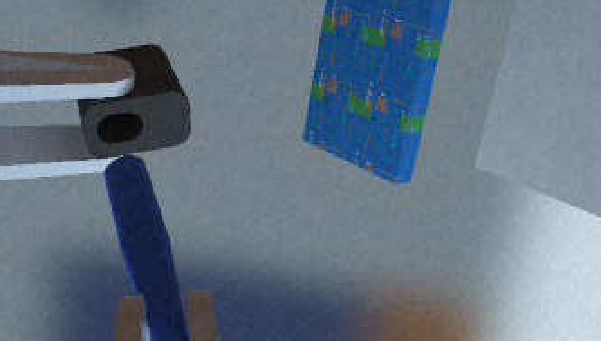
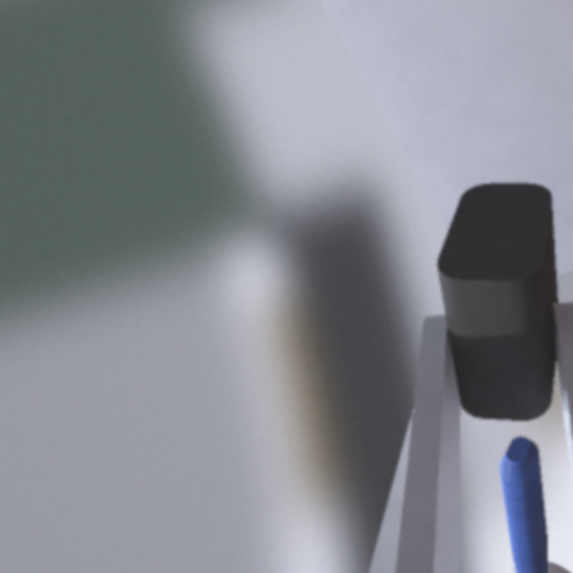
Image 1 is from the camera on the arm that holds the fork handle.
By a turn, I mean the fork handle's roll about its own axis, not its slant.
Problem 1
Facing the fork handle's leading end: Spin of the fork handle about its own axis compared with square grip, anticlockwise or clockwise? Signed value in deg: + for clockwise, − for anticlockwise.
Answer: 14
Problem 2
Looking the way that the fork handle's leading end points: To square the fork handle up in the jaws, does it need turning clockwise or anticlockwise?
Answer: Clockwise
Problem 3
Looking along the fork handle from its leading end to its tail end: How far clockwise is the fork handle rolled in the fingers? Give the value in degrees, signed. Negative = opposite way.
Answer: 14
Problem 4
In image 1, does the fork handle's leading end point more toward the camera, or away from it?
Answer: Away
